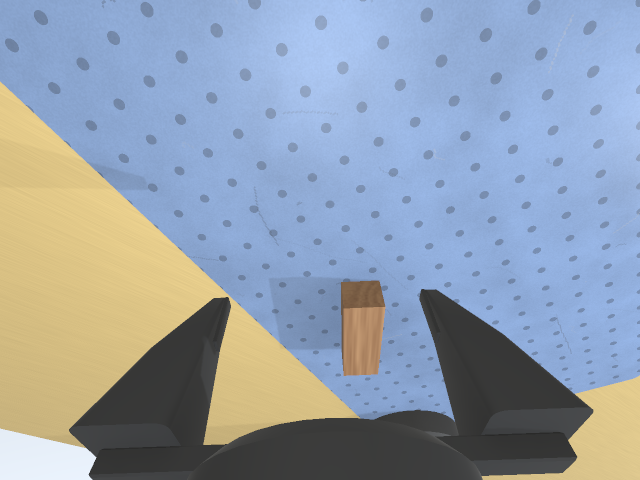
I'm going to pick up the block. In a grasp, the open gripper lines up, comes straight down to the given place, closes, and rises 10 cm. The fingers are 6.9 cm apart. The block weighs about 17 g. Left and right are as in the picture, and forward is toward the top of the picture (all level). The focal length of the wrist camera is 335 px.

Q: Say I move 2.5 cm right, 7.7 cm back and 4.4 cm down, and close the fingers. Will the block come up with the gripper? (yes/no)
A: yes
